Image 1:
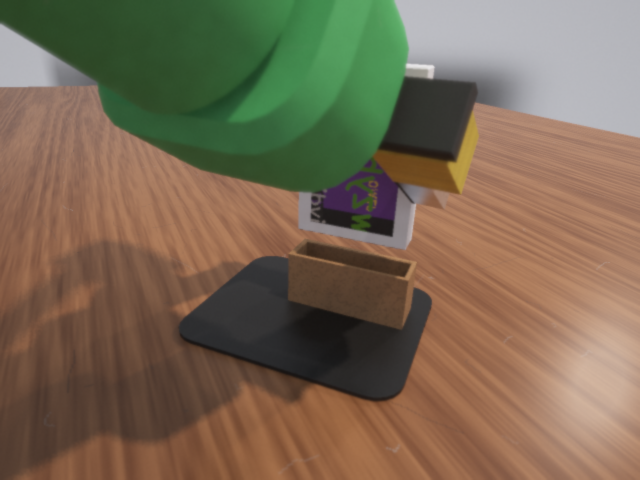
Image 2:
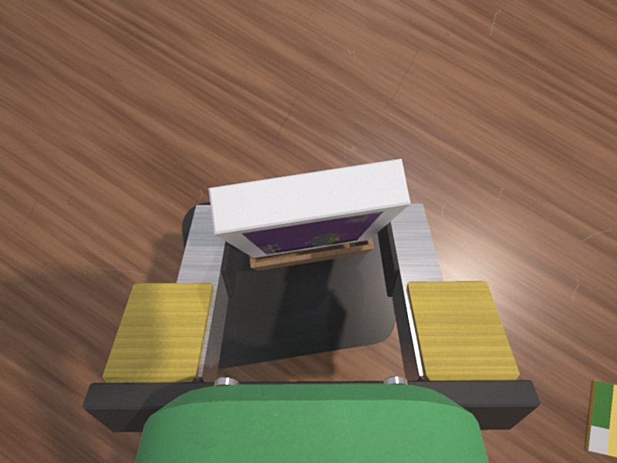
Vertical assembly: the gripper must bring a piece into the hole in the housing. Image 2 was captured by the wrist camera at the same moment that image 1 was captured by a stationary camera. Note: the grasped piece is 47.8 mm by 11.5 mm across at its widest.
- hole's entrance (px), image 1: (352, 257)
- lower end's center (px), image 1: (353, 234)
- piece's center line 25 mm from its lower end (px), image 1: (357, 179)
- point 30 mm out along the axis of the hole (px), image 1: (357, 194)
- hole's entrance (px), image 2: (309, 237)
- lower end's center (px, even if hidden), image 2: (309, 235)
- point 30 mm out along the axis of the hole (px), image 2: (309, 227)
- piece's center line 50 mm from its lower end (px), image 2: (309, 211)
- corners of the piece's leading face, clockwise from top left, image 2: (251, 231), (363, 214), (367, 238), (255, 256)
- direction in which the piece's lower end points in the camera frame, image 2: [0.00, 0.15, 0.99]
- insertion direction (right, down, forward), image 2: [0.00, 0.15, 0.99]
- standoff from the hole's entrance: 11.5 mm
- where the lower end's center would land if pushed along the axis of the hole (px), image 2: (309, 238)
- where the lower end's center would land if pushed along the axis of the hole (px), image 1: (352, 258)

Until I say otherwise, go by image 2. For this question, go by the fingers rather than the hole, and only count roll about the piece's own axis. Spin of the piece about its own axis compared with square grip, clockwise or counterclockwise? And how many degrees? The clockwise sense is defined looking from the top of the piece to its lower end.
counterclockwise, 8°

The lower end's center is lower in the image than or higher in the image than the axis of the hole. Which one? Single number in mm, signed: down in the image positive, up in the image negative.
0.4

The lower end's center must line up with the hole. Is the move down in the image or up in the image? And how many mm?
up, 0.4 mm
